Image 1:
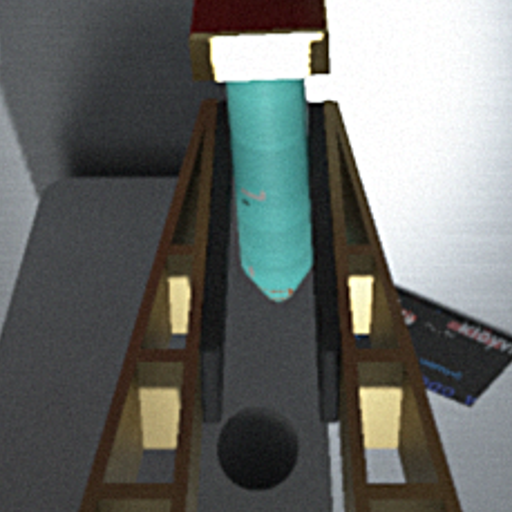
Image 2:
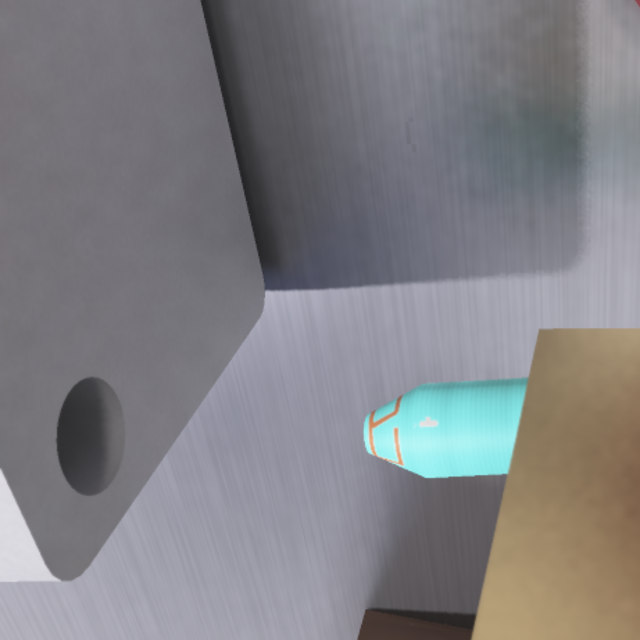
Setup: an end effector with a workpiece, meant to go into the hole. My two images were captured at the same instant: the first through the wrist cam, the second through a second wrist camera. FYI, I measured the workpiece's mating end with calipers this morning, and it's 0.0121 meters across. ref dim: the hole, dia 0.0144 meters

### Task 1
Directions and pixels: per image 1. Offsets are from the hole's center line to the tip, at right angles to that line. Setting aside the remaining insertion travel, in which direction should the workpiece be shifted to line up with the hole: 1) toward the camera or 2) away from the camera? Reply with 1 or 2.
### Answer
1

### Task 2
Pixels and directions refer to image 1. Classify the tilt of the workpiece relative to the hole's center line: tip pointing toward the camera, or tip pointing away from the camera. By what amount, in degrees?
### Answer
0°

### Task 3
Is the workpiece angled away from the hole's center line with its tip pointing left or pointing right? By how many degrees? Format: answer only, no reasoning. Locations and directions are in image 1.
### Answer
Right, 3°

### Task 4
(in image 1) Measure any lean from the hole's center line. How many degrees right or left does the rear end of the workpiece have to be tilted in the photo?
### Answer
3° right.
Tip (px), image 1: (279,287)
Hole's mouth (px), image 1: (258,447)
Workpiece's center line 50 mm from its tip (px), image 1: (263,41)
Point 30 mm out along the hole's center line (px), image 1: (257,323)
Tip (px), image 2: (369,433)
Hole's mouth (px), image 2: (93,436)
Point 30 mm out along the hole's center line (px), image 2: (339,432)
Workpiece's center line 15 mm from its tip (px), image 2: (486,427)
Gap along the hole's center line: 32 mm
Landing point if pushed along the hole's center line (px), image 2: (120,437)
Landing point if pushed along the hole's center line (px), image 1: (278,418)
